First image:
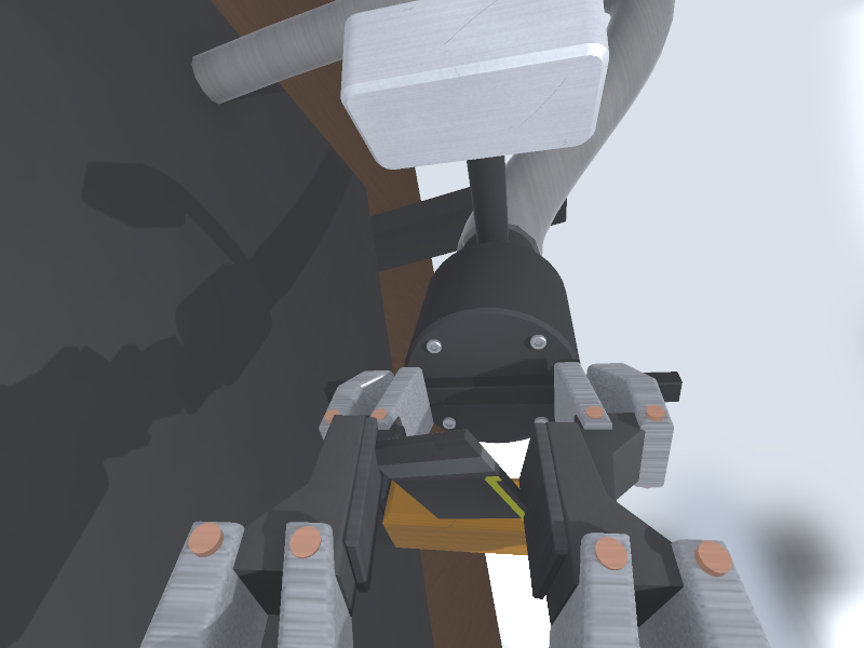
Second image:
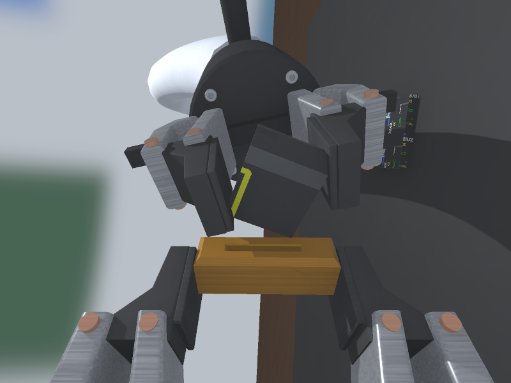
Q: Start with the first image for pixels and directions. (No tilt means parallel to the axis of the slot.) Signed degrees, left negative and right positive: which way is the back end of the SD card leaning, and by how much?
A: -20°

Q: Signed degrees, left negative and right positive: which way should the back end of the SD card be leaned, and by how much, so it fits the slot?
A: +20°

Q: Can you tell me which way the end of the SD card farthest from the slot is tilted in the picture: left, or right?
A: Left

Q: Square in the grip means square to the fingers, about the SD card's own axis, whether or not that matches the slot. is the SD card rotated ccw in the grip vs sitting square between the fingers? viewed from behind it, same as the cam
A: no

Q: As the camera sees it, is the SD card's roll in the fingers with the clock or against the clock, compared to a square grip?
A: with the clock

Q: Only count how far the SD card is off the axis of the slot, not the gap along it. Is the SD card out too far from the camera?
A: No

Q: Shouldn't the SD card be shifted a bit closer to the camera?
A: No

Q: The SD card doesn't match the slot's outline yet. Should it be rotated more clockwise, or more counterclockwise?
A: It should be rotated more counterclockwise.

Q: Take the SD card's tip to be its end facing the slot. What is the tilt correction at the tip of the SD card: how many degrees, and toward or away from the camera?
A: 4° away from the camera
